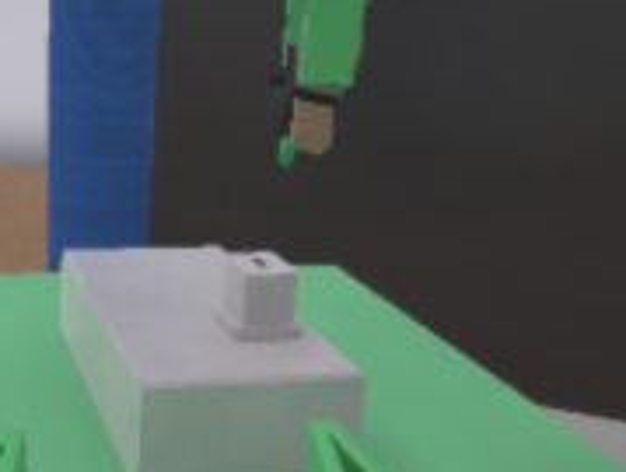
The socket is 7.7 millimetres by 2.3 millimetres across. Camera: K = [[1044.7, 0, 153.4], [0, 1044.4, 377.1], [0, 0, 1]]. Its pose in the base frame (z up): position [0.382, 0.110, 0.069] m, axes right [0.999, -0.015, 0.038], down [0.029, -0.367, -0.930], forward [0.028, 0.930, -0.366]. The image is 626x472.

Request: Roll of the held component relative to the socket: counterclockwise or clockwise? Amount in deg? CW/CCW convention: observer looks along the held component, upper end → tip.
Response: Unclear from this view: somewhere between 38° clockwise and 8° counterclockwise. A closer look or another angle would help.
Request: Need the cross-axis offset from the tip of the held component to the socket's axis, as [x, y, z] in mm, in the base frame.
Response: [-4.4, -8.1, 0.0]
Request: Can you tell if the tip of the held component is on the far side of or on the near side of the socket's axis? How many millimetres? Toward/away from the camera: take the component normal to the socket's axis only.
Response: Hard to tell from this view: somewhere between 2.0 mm to the near side and 10.0 mm to the far side. A closer look or another angle would help.
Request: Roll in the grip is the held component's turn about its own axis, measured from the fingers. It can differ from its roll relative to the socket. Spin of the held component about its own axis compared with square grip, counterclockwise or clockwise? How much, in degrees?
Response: Can't tell exactly from this view: somewhere between 37° clockwise and 9° counterclockwise. I'd look again from closer, or from another side.
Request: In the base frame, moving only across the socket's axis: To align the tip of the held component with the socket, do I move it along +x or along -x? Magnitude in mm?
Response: 4.4 mm -x
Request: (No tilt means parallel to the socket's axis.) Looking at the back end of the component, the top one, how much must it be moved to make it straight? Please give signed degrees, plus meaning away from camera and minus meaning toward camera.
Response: +33°
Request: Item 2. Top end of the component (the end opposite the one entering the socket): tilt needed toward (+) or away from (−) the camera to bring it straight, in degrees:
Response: -33°
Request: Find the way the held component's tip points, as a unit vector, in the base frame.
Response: [-0.15, 0.55, -0.82]
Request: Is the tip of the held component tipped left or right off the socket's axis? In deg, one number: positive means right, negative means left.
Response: -13
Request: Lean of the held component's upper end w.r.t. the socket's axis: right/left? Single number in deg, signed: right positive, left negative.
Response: +13
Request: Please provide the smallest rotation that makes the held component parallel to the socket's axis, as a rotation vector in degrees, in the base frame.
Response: [-34, -9, 0]
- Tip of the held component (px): (284, 153)
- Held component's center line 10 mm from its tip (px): (299, 116)
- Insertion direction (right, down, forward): [-0.04, 0.93, 0.37]
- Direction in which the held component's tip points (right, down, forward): [-0.19, 0.55, 0.81]
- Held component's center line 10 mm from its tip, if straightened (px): (288, 103)
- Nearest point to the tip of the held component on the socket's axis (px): (267, 159)
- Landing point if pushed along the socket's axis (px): (276, 253)
